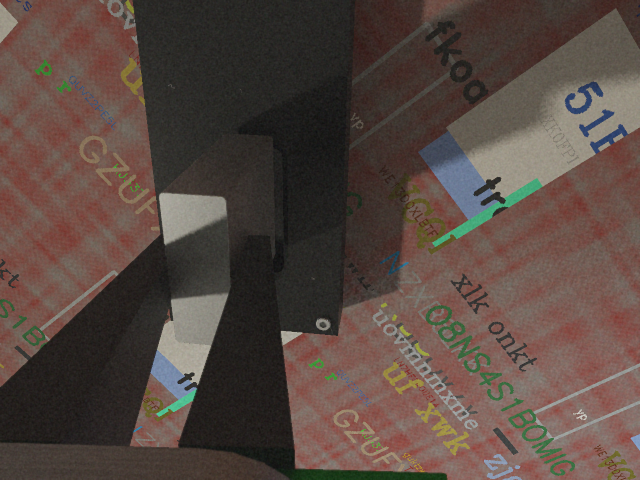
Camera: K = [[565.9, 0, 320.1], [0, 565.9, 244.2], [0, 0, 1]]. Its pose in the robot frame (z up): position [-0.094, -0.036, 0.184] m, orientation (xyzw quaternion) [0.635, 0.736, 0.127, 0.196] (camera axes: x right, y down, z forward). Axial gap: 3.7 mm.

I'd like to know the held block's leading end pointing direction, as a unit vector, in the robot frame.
[0.00, 0.00, -1.00]
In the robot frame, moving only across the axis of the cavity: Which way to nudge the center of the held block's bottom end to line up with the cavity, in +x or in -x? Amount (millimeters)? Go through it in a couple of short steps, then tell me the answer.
Move right ≈ -0.2 mm, along [-0.12, 0.99, 0.00]
Move down in the image ≈ 7.7 mm, along [0.99, 0.12, 0.00]
x: -0.2 × -0.12 + 7.7 × 0.99 = 7.6 mm
So: +x, 7.6 mm
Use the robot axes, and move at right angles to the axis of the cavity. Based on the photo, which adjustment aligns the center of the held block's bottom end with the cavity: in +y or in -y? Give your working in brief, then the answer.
Move right ≈ -0.2 mm, along [-0.12, 0.99, 0.00]
Move down in the image ≈ 7.7 mm, along [0.99, 0.12, 0.00]
y: -0.2 × 0.99 + 7.7 × 0.12 = 0.7 mm
So: +y
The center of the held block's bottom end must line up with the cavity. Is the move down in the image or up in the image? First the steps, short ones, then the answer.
Leading end at (250, 197), cavity at (253, 214)
Gap along the axis ≈ 3.7 mm
Pushed straight in, it lands at (252, 193)
Its miss has a component of 20.8 px up in the image
Scale that way ≈ 2.71 px/mm
Offset = 20.8 / 2.71 = 7.7 mm
So: down
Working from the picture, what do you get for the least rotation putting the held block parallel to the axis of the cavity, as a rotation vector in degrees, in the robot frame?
[0, 0, 0]
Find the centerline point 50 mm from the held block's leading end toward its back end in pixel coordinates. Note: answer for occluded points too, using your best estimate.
(203, 268)
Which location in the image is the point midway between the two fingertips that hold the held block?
(217, 240)
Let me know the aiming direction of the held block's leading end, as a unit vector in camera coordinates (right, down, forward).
[0.13, -0.44, 0.89]
